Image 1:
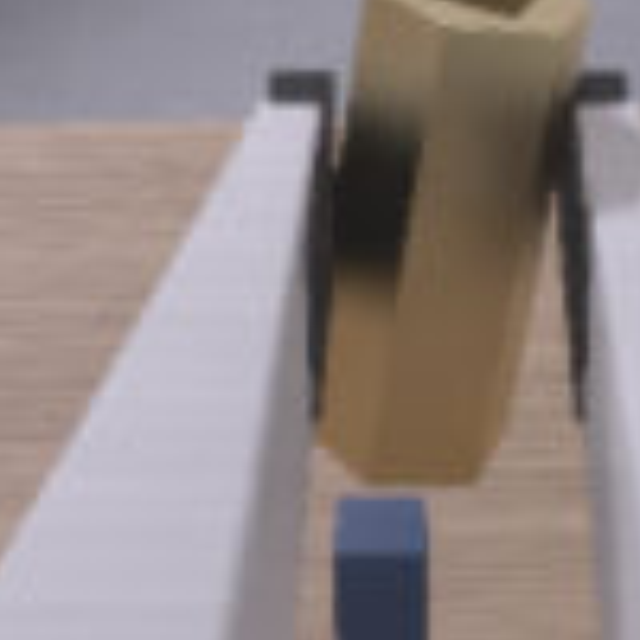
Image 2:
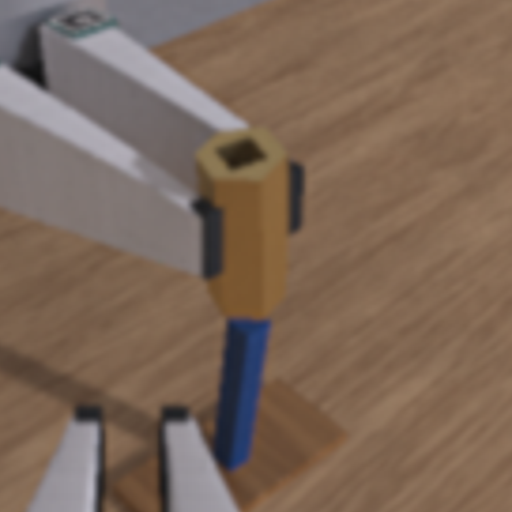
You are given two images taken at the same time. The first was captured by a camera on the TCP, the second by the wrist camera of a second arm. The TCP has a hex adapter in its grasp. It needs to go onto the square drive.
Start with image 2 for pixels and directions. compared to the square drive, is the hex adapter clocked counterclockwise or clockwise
clockwise
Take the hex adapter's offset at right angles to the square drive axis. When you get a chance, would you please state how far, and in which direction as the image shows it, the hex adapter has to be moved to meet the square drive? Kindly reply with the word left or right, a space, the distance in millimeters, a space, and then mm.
right 1.5 mm
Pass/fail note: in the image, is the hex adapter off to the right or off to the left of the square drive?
Off to the left
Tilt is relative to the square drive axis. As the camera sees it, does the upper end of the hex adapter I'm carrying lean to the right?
No
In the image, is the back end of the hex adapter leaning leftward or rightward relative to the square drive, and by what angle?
Leftward, 7°
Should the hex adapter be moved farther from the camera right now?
Yes
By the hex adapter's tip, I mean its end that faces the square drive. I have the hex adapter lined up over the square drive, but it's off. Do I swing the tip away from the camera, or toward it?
Toward the camera.
